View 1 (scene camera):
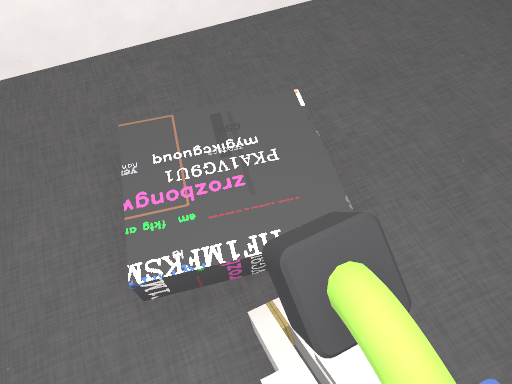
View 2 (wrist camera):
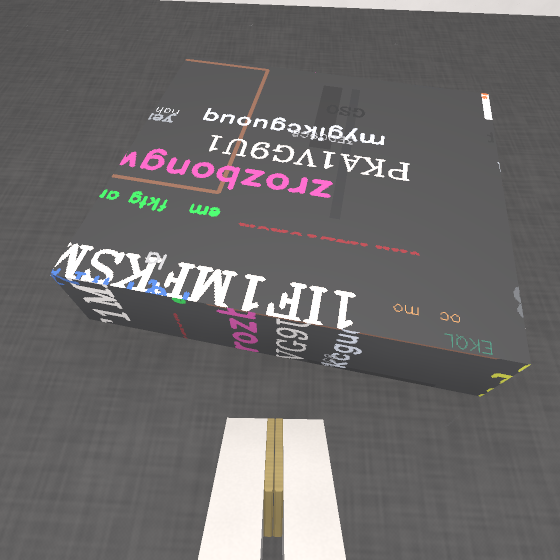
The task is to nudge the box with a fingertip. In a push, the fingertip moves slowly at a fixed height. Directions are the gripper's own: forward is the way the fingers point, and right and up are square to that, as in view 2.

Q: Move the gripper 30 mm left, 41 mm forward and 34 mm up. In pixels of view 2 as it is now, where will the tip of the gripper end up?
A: [203, 296]

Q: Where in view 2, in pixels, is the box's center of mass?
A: [307, 195]

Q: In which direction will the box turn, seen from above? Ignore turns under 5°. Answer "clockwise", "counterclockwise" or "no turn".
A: clockwise
